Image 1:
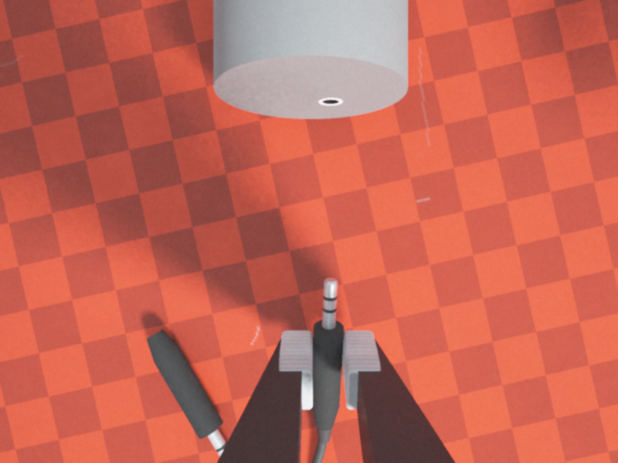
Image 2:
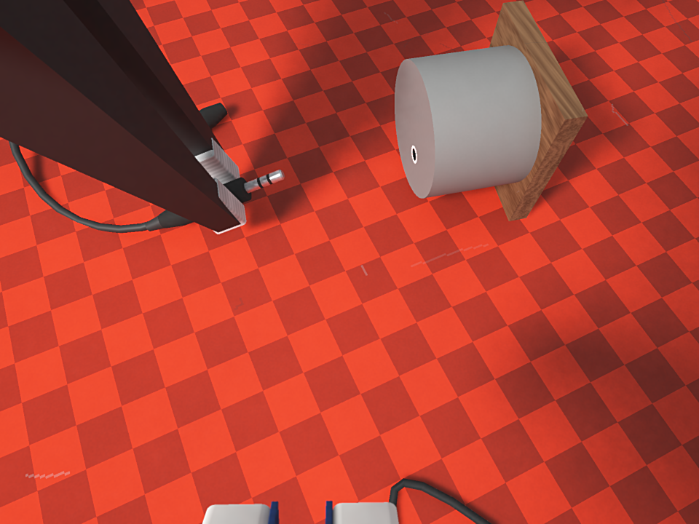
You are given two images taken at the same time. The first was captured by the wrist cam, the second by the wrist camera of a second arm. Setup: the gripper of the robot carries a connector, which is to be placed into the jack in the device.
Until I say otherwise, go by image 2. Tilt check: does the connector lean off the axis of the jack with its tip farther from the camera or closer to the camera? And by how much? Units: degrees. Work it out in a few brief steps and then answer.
If it were straight, the connector would be seen about 89° from end-on
It's seen about 107° from end-on
Its tail end leans 107 - 89 = 18° farther from the camera, so its tip points closer to the camera
=> 18 degrees closer
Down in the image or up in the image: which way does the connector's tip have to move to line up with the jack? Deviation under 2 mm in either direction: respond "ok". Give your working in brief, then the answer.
Tip at [282, 173], jack at [414, 154]
Gap along the axis ≈ 44.9 mm
Pushed straight in, it lands at [414, 152]
Its miss has a component of 1.6 px up in the image
Scale that way ≈ 3.0 px/mm
Offset = 1.6 / 3.0 = 0.5 mm
=> ok
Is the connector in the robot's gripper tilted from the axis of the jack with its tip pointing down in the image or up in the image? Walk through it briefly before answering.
Tip at [282, 173]
30 mm back along its center line: [204, 204]
If it were straight, that would be at [190, 188]
The difference has a component of 18.5 px down in the image
At about 3.06 px/mm, that's 18.5 / 3.06 = 6.0 mm
Its tail end leans asin(6.0 / 30) = 12° that way, so its tip points up in the image
=> up
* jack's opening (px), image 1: [330, 101]
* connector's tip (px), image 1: [330, 279]
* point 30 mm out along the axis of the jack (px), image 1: [330, 220]
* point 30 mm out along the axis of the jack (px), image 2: [327, 168]
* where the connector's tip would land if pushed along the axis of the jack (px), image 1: [330, 100]
